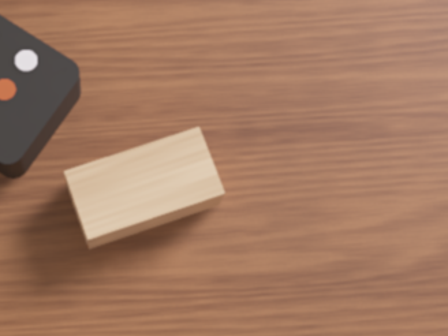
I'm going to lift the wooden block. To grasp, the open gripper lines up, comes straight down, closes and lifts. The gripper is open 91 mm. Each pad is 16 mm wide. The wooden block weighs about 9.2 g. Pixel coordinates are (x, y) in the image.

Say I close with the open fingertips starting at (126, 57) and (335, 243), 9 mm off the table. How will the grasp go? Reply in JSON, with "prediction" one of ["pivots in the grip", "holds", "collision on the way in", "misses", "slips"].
{"prediction": "slips"}
